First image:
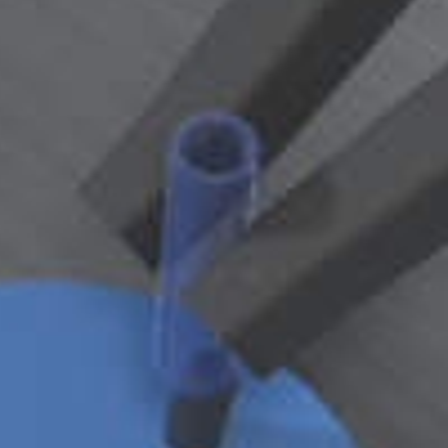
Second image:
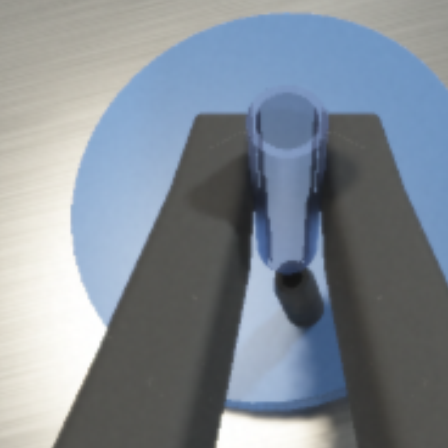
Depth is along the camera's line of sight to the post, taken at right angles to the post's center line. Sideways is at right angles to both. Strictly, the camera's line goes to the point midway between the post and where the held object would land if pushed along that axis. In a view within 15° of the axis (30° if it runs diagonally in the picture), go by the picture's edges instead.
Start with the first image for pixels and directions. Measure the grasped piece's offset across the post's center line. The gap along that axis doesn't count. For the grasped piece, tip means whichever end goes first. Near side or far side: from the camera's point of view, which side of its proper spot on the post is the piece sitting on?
Near side

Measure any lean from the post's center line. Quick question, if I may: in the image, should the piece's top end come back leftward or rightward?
It should come back 6.4° rightward.

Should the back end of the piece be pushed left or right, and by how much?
Right, 6.4°

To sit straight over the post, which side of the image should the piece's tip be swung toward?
Left

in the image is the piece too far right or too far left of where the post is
too far left

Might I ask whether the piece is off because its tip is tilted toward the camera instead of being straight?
Yes

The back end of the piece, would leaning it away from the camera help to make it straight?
No

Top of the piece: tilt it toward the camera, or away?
Toward
